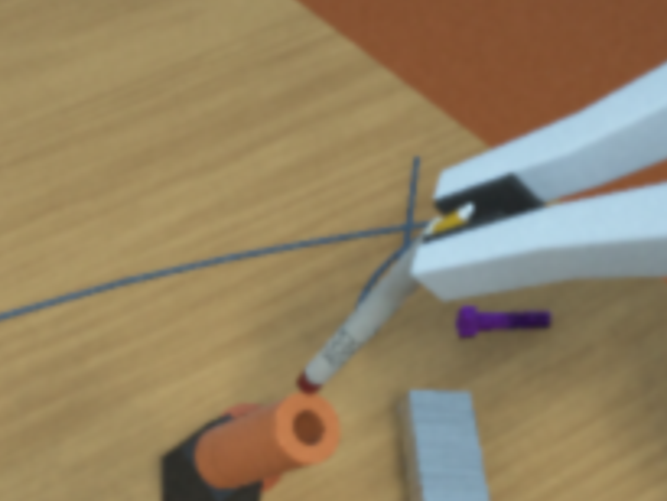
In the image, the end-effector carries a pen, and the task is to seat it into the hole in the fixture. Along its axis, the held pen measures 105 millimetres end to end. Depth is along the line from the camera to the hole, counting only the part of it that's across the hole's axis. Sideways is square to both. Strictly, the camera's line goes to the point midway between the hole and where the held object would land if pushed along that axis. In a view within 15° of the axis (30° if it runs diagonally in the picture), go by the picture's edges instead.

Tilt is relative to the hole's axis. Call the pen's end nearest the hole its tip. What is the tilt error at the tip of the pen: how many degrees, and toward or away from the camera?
10° away from the camera

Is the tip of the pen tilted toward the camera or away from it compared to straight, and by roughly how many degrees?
Away from the camera, 10°

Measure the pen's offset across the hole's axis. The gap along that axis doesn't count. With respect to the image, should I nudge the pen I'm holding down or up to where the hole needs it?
down

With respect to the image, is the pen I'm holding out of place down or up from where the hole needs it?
up

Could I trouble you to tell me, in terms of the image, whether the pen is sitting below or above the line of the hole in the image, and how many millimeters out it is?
Above, 11.8 mm

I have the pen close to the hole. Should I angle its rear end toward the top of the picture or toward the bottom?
Bottom
